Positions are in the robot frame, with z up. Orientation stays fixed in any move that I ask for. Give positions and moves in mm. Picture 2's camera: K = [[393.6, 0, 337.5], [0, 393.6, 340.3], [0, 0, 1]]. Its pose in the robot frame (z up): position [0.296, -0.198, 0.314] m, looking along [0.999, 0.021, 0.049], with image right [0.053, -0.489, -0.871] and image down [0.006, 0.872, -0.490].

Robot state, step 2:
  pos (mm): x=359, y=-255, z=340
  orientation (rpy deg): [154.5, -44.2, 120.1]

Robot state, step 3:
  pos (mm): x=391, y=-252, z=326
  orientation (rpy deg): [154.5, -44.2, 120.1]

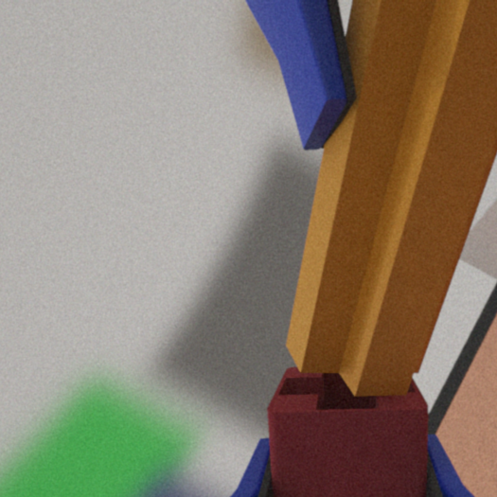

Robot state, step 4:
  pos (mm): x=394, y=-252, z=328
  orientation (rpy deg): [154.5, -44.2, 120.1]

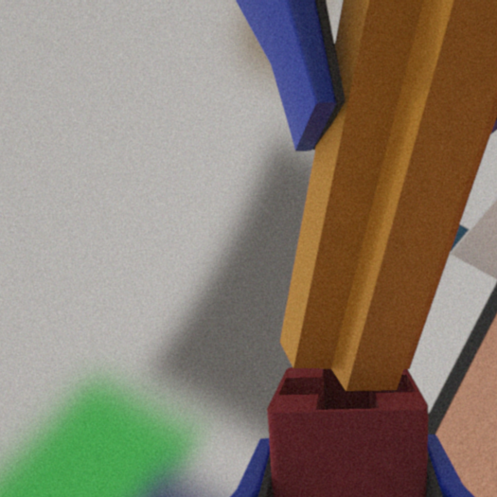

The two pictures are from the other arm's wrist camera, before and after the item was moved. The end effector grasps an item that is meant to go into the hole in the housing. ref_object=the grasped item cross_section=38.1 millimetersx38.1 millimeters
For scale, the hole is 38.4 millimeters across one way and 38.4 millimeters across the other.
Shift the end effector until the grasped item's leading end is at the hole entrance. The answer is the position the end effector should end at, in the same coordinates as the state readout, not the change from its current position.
x=390, y=-245, z=324
